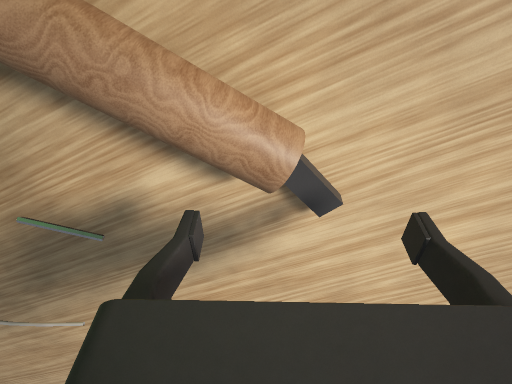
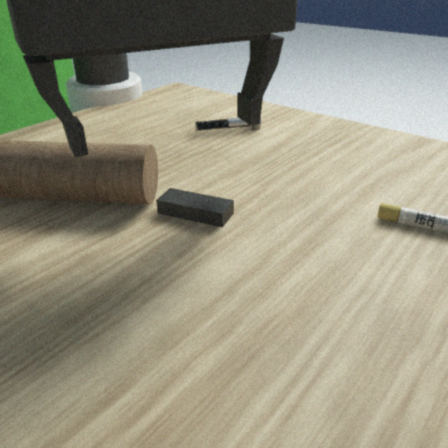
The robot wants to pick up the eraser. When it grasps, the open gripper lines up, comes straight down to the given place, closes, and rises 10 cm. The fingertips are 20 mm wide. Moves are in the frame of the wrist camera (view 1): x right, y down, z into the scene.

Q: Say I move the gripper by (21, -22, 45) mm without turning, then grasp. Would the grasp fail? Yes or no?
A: No

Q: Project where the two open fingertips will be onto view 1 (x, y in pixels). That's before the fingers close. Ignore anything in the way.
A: (244, 185) and (404, 186)
